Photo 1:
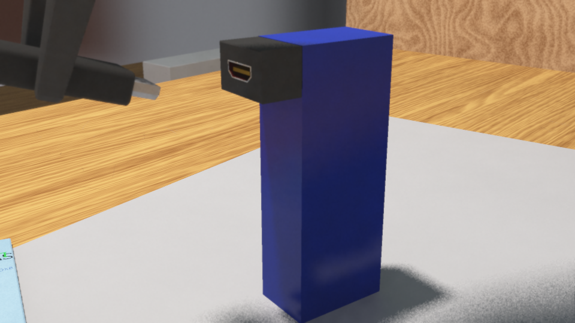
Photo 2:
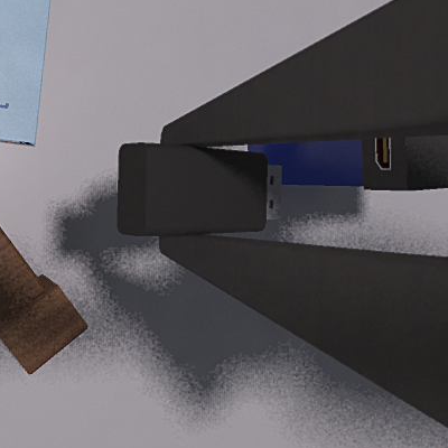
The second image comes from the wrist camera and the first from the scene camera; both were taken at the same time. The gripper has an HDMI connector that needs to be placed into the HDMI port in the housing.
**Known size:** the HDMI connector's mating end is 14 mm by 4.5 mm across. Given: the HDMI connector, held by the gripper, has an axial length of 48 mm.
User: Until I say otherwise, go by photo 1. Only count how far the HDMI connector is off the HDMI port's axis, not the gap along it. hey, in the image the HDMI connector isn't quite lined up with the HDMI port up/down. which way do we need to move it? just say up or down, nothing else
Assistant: up
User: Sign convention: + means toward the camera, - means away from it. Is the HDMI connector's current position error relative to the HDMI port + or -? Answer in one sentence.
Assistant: The error is +.
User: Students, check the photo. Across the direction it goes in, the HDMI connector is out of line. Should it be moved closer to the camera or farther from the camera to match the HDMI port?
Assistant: Farther
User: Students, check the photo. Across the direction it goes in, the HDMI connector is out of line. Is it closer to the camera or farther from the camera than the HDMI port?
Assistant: Closer
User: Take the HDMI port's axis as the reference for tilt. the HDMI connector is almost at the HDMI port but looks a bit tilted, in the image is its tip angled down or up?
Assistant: its tip is angled down.
